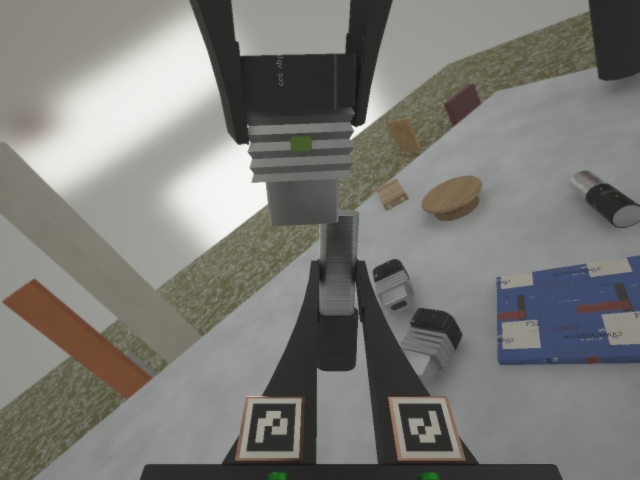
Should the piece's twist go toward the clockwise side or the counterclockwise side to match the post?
clockwise
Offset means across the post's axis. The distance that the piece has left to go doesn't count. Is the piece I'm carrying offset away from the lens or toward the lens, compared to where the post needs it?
It's offset toward the lens.
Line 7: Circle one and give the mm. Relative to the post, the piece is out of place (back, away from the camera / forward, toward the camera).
Forward, toward the camera, 12.0 mm
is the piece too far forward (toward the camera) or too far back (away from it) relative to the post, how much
too far forward, 12.0 mm
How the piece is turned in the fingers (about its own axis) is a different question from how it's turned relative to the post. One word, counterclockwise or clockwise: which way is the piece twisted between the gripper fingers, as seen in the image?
clockwise
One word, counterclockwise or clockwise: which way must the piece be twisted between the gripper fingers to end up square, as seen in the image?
counterclockwise
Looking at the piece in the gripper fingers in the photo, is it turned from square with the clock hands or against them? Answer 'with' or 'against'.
with
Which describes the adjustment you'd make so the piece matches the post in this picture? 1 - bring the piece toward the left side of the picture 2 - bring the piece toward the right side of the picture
2
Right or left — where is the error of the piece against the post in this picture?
Left
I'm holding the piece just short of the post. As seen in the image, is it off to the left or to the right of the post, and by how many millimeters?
To the left, 13.4 mm
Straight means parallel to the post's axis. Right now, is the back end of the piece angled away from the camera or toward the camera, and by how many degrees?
Toward the camera, 3 degrees
